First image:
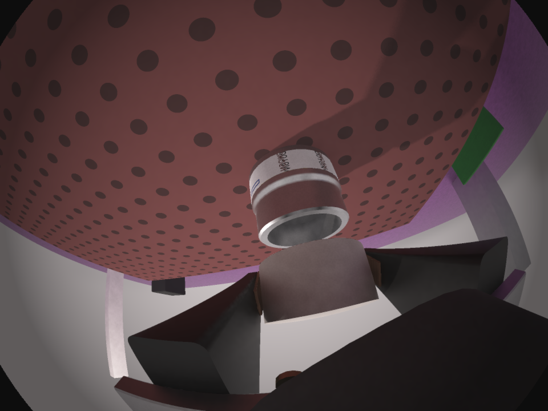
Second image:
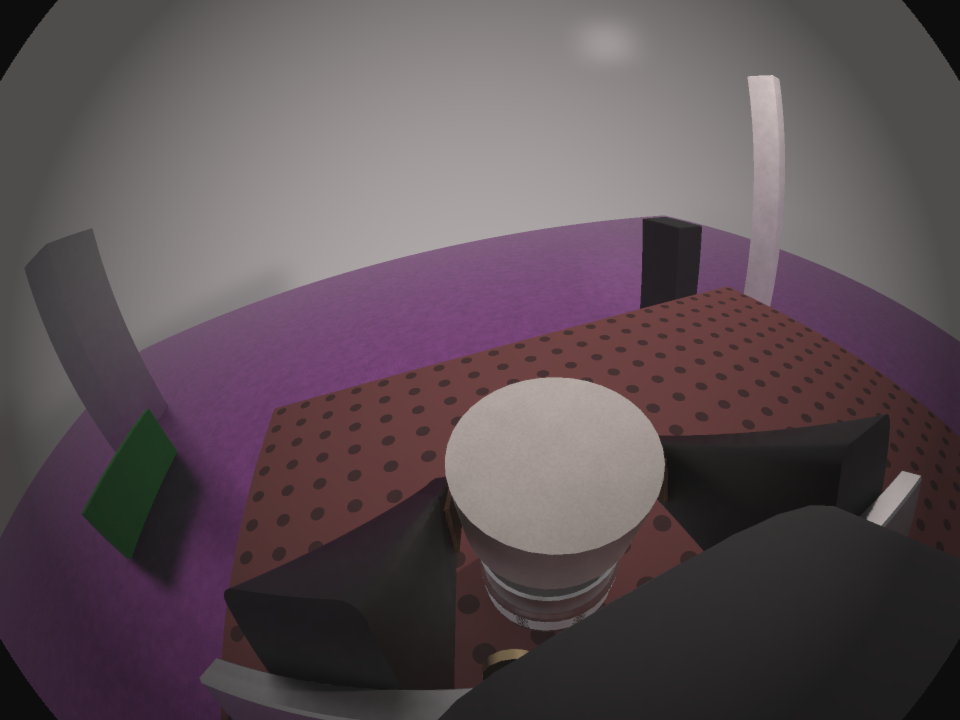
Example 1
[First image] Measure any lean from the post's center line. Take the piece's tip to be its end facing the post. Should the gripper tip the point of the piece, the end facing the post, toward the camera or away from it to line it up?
Toward the camera
